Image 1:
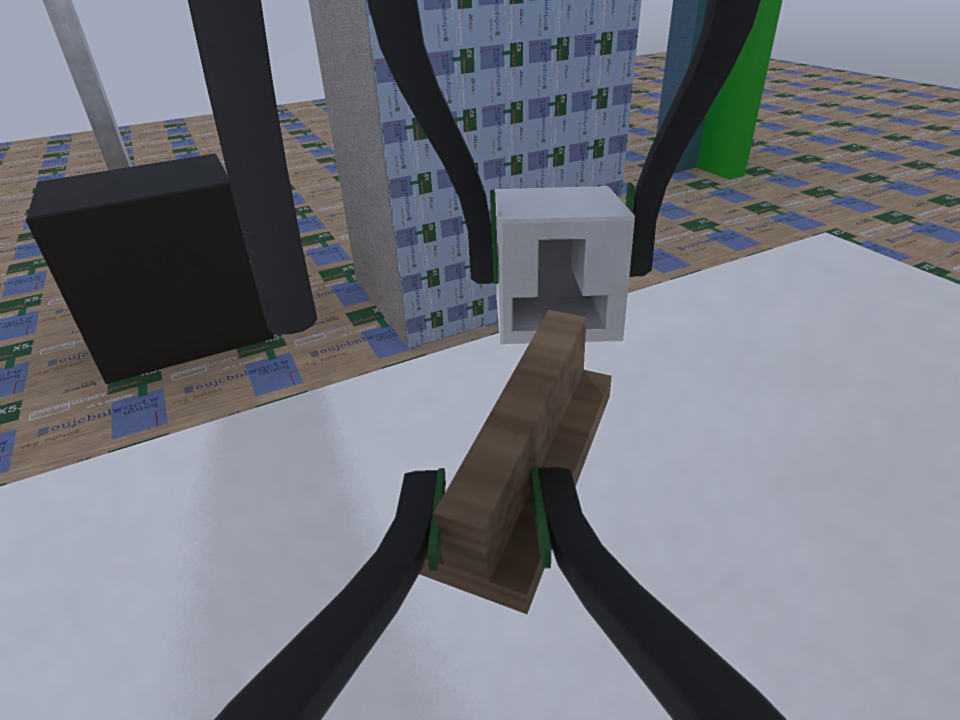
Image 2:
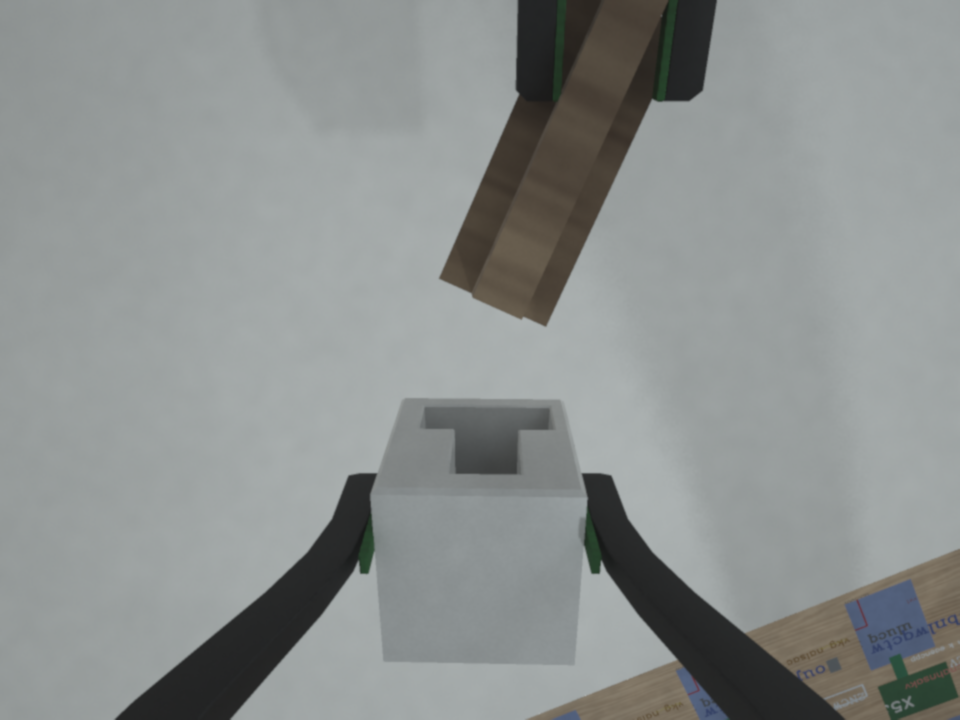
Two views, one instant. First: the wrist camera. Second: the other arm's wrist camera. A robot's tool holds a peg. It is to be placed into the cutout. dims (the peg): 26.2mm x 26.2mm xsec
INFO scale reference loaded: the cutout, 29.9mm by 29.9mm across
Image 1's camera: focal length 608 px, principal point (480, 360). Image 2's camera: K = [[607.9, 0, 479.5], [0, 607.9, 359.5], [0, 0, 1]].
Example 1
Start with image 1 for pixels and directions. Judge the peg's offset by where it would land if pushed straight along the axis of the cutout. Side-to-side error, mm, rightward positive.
-4 mm

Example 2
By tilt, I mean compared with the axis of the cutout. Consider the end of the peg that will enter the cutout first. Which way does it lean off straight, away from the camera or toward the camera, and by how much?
Toward the camera, 5°

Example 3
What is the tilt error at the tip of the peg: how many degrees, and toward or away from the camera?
5° toward the camera

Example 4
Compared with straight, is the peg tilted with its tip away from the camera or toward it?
It's tilted with its tip toward the camera.

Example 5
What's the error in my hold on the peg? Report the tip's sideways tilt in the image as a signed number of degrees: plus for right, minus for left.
27°

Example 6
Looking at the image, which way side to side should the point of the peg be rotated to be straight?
Left

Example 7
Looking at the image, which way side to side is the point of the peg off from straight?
Right

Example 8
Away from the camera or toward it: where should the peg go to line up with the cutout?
Toward it
